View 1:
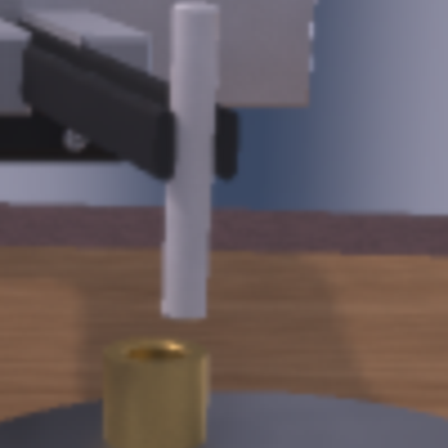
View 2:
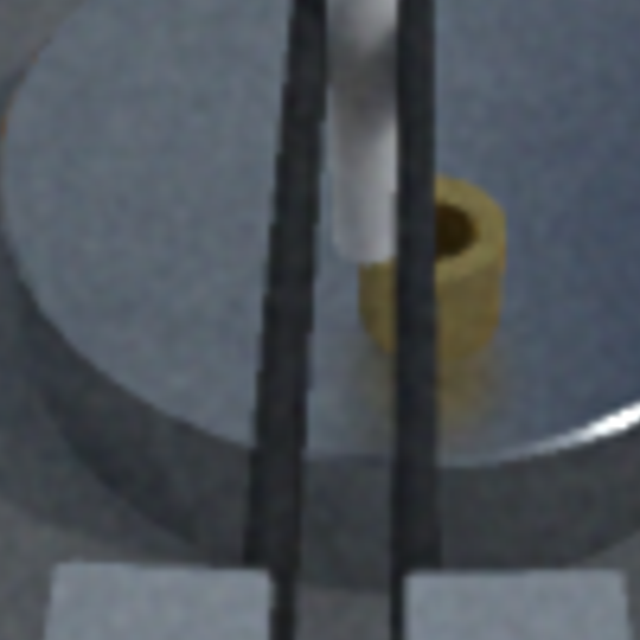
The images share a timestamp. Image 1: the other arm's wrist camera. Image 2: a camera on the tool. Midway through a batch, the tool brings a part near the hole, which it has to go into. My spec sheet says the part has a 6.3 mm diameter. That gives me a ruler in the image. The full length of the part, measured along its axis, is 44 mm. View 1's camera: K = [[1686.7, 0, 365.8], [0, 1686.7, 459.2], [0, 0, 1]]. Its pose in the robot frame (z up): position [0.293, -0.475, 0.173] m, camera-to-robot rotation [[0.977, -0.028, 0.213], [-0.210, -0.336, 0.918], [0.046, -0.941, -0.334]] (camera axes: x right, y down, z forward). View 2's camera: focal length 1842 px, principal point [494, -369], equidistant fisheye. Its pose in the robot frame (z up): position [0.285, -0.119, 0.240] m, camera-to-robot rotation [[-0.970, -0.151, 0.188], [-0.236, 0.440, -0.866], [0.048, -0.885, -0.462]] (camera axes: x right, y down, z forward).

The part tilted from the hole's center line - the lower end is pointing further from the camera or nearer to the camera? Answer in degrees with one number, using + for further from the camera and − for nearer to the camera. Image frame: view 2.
-2

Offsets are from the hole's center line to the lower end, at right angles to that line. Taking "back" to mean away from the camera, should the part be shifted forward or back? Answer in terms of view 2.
back

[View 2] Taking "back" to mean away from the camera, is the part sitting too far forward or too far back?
too far forward

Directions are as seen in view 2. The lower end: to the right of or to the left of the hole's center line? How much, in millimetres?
6 mm left

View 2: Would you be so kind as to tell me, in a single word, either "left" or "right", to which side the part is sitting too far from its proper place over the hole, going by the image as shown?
left
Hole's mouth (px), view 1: [155, 351]
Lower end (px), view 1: [183, 316]
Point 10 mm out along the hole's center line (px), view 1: [156, 282]
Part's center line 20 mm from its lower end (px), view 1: [189, 179]
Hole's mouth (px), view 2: [433, 226]
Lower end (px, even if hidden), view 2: [367, 244]
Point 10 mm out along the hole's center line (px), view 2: [436, 155]
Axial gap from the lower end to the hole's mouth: 3 mm
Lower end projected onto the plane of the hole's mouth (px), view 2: [366, 266]
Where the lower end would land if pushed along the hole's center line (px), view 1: [183, 337]
